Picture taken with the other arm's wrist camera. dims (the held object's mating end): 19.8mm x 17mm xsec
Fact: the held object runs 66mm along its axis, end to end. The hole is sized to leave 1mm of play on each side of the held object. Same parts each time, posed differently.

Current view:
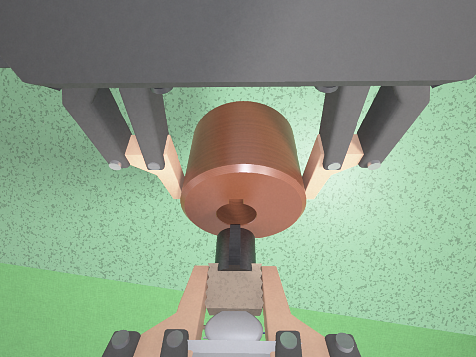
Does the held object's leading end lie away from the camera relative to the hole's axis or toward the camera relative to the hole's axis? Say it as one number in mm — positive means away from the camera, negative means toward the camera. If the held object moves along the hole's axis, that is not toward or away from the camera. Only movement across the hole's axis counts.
0
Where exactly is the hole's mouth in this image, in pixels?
x=236, y=215
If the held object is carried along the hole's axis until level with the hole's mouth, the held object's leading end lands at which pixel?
x=236, y=215

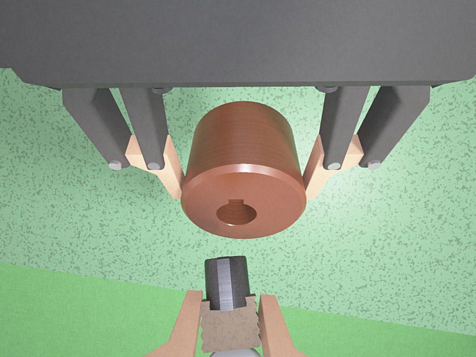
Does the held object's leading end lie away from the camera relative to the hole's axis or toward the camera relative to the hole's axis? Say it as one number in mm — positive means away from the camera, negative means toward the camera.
-3
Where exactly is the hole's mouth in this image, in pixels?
x=236, y=215
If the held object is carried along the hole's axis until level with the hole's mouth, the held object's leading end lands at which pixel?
x=227, y=211

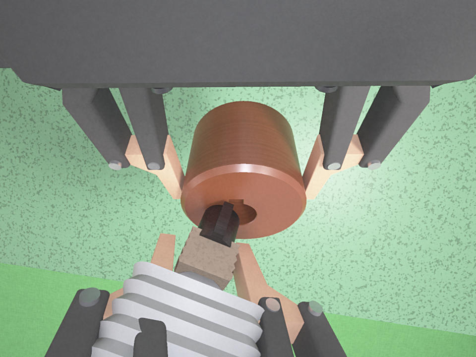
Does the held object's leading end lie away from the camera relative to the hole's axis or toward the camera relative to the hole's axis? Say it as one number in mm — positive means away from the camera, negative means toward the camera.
-1
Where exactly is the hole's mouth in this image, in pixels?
x=236, y=215
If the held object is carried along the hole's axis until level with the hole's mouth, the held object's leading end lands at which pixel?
x=222, y=213

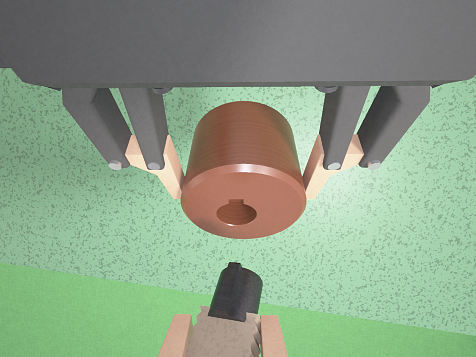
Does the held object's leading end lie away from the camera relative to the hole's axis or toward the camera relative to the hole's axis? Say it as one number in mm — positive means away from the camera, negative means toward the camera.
-2
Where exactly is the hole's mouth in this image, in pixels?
x=236, y=215
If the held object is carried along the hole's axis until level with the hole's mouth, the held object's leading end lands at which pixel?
x=242, y=213

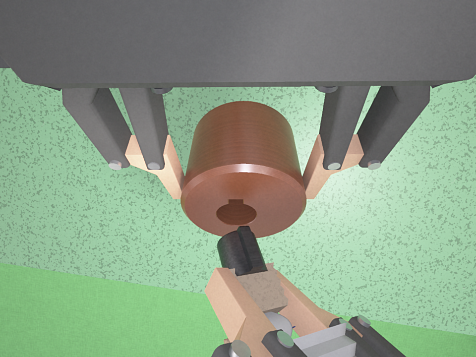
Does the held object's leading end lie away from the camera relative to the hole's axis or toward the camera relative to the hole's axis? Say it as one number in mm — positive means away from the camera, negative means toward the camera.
-2
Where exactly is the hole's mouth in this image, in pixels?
x=236, y=215
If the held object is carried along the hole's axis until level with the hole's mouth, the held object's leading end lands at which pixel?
x=236, y=212

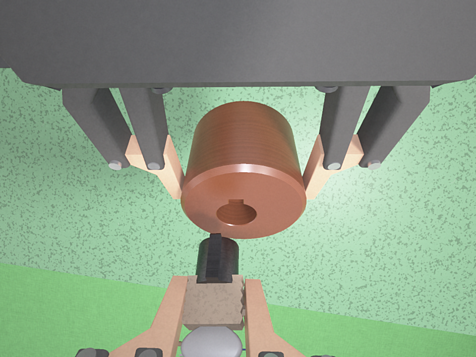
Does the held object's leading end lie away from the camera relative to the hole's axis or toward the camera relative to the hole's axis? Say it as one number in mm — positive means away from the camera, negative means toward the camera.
-1
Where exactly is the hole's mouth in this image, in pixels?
x=236, y=215
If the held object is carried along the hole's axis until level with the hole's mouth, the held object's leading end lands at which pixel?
x=221, y=213

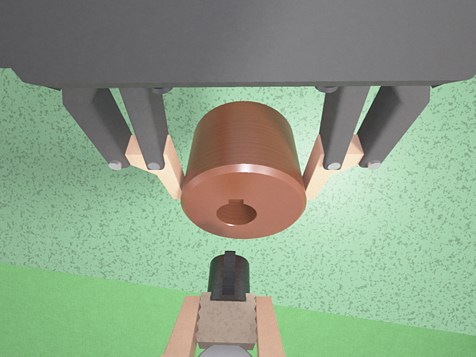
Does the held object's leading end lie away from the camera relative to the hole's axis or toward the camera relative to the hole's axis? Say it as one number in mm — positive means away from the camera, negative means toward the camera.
5
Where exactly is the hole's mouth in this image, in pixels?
x=236, y=215
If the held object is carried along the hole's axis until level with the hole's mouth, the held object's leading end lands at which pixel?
x=231, y=221

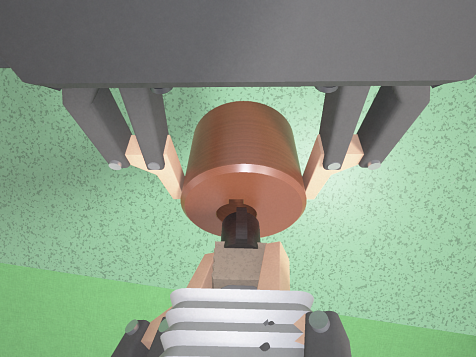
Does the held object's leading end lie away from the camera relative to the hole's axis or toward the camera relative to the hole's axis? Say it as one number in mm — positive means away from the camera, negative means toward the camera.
-1
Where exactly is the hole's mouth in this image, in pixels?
x=236, y=215
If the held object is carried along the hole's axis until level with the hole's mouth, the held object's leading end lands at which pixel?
x=240, y=214
